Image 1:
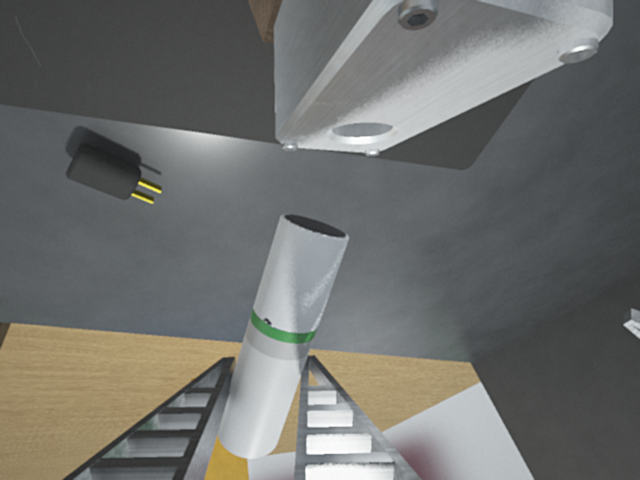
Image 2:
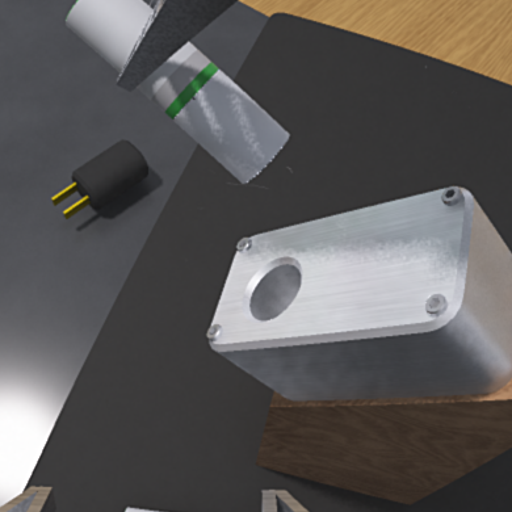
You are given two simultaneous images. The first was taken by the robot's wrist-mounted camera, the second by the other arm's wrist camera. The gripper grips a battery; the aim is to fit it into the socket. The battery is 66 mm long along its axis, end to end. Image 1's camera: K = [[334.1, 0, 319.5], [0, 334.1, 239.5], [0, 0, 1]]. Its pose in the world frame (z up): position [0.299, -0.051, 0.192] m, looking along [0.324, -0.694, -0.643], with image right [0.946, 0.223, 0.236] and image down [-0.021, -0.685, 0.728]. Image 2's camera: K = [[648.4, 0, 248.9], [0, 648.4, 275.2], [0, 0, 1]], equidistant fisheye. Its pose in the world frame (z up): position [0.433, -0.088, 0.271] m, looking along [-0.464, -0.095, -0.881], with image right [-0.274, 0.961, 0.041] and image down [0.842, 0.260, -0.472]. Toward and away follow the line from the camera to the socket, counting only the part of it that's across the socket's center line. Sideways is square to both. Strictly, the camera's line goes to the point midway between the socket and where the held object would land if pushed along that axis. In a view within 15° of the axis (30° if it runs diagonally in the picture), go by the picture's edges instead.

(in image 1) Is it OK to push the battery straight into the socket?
No. Swing the battery's back end 19.5 degrees right and 10.0 degrees to the near side, pivoting on its tip. Move the battery 13.4 mm right and 22.4 mm to the far side. Then guide it straight in.
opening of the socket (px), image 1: (361, 134)
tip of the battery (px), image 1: (315, 225)
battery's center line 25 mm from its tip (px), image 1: (287, 311)
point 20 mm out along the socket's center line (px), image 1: (362, 197)
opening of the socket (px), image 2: (271, 289)
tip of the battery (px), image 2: (266, 159)
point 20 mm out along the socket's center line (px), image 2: (226, 252)
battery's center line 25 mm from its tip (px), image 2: (198, 96)
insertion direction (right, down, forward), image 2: [0.64, 0.52, 0.57]
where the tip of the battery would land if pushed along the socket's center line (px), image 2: (329, 221)
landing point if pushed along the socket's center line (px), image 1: (313, 109)
